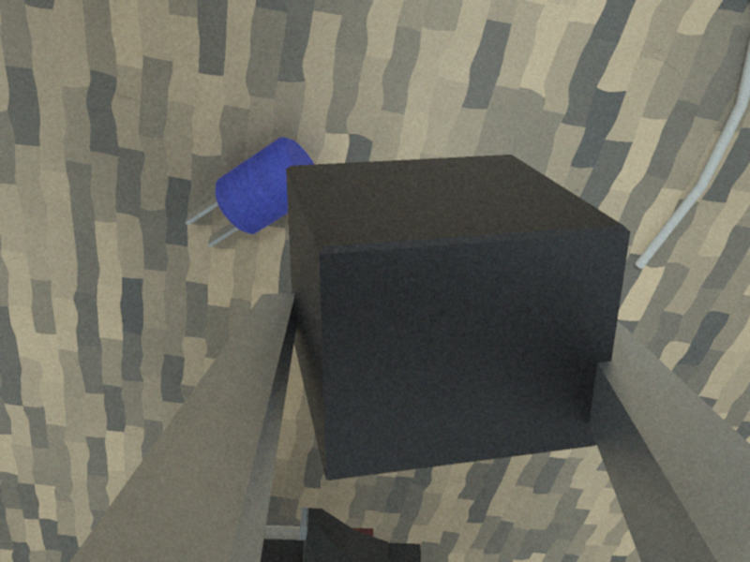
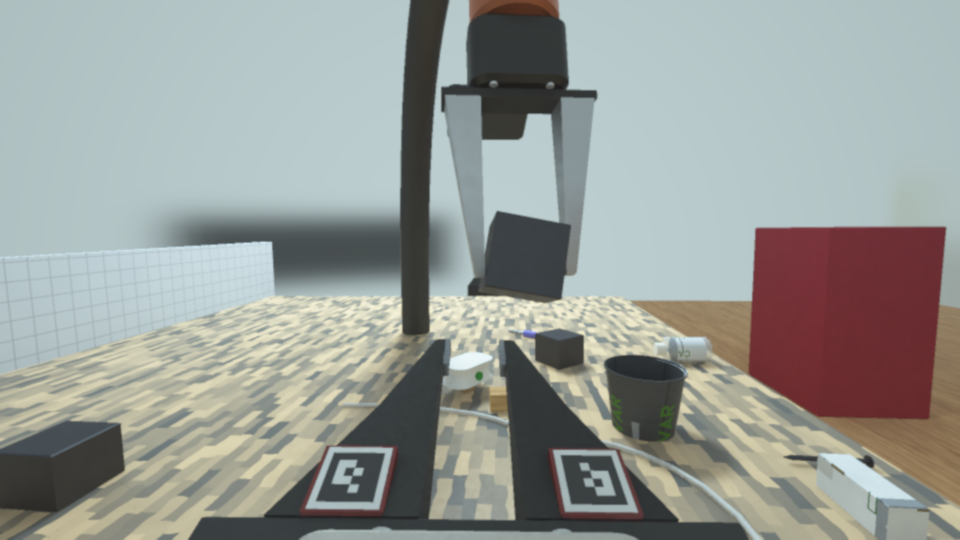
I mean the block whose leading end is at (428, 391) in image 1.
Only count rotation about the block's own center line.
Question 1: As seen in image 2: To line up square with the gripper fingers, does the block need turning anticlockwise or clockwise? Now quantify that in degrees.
12° anticlockwise
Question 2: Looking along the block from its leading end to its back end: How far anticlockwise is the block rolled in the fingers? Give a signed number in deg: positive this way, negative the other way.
-12
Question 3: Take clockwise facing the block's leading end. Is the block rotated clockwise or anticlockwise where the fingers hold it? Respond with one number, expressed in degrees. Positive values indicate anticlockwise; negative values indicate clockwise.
-12
